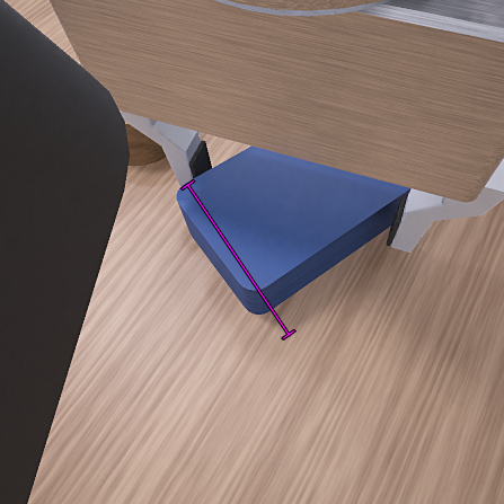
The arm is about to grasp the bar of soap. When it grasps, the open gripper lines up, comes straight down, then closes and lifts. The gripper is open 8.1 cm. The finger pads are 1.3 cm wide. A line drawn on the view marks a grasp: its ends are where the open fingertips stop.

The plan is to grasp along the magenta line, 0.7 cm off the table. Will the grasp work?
Yes.
